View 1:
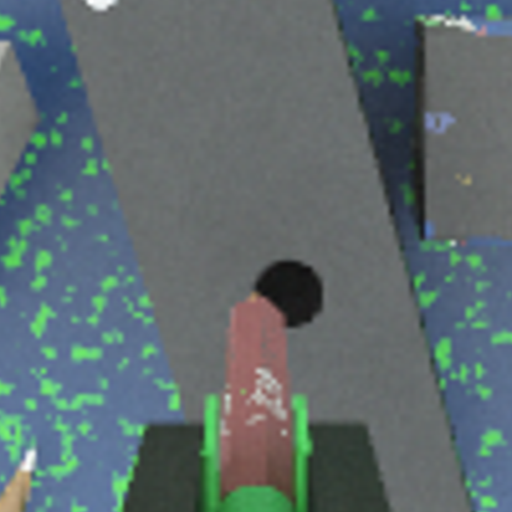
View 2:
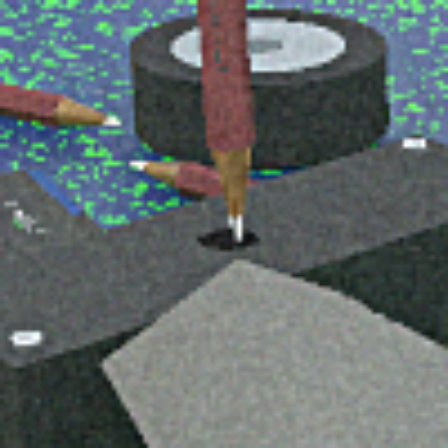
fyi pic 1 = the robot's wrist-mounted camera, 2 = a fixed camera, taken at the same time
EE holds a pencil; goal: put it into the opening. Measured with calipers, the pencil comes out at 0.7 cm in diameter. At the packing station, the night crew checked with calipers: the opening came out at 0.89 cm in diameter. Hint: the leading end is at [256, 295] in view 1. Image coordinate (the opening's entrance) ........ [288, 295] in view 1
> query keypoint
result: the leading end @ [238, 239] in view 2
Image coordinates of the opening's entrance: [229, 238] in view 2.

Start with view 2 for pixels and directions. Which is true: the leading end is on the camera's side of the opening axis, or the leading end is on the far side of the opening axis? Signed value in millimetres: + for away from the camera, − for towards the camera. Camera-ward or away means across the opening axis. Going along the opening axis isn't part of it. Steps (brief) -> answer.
View 2: leading end at [238, 239], opening at [229, 238]
View 1: leading end at [256, 295], opening at [288, 295]
Let g be the gap along the axis, d the offset away from view 2's camera, and s the offset to the right in view 2
s ≈ 1.3 mm
In view 2 it looks -0.3 mm out along the axis: 0.93 g + 0.37 d = -0.3
In view 1 it looks -4.1 mm across the axis (right is positive): 0.97 d - 0.26 s = -4.1
Solving: g = 1.2 mm, d = -3.9 mm
Final answer: -3.9

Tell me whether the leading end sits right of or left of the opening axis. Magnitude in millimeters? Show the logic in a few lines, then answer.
Leading end at [238, 239], opening at [229, 238]
Gap along the axis ≈ 1.3 mm
Pushed straight in, it lands at [238, 247]
Its miss has a component of 8.7 px right
Scale that way ≈ 6.78 px/mm
Offset = 8.7 / 6.78 = 1.3 mm
Final answer: Right, 1.3 mm
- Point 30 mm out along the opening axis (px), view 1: [281, 356]
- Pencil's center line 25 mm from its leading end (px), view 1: [256, 345]
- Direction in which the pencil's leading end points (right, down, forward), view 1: [0.00, -0.18, 0.98]
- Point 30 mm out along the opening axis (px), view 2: [218, 46]
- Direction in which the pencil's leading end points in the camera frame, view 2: [-0.01, 0.92, 0.39]
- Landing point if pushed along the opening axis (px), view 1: [256, 293]
